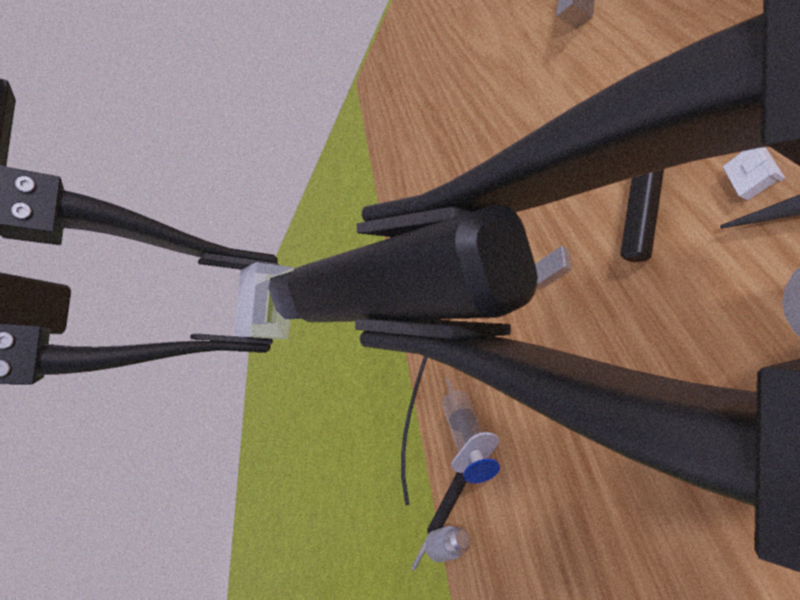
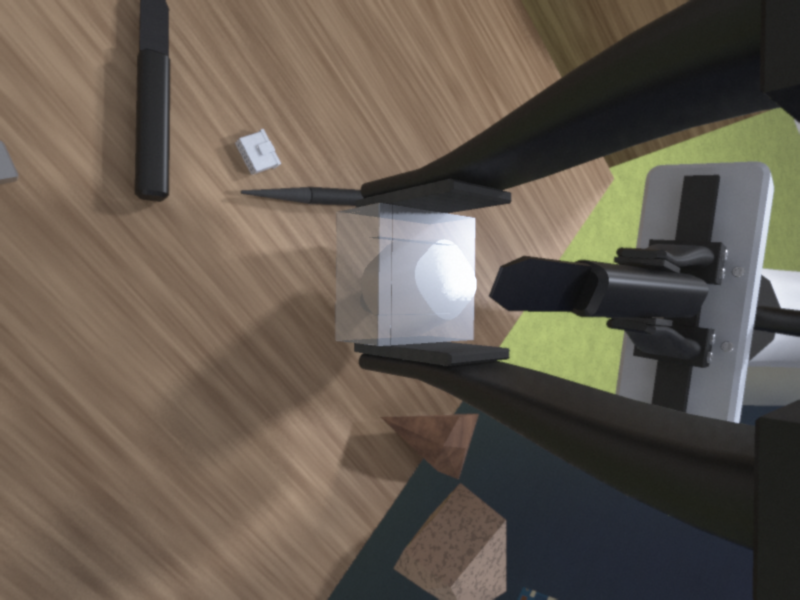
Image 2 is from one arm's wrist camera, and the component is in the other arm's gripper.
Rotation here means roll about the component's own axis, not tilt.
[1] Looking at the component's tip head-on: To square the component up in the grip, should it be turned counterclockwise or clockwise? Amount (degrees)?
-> counterclockwise, 20 deg
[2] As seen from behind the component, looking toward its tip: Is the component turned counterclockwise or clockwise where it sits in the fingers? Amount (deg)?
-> counterclockwise, 20 deg
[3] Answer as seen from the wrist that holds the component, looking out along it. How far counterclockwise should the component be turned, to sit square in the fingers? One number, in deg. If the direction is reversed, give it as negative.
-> -20
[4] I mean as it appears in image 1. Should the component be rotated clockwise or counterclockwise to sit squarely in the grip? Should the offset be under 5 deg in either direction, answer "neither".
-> clockwise
